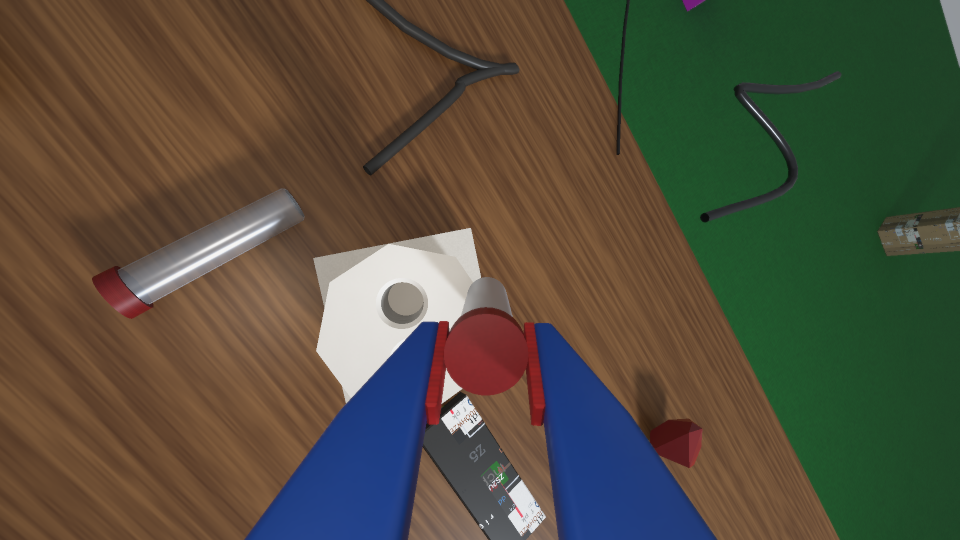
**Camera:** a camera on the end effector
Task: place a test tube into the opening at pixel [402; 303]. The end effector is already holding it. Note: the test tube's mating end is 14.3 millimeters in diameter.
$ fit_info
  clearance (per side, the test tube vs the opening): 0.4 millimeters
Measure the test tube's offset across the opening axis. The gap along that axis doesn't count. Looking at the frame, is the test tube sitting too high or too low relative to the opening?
Too high
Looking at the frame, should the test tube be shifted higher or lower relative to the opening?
Lower
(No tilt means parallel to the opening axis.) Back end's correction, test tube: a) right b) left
a
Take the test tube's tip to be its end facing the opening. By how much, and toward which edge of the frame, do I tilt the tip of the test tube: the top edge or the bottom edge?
7° toward the bottom edge
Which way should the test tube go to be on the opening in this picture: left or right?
left
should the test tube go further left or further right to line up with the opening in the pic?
further left
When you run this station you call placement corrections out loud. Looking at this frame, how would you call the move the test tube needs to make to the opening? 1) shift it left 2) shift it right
1
